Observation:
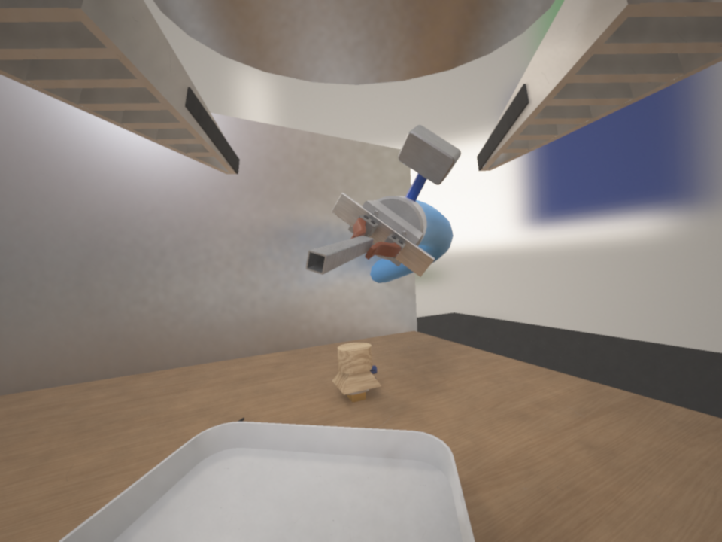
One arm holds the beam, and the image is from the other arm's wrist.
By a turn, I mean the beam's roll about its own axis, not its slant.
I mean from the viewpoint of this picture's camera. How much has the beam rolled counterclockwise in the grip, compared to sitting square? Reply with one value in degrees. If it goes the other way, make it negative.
+21.4
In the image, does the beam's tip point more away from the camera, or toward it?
toward
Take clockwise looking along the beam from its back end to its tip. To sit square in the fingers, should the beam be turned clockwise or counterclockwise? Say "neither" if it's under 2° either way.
counterclockwise
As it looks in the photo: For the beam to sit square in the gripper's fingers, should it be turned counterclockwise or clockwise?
clockwise
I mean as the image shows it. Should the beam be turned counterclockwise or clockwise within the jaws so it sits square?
clockwise
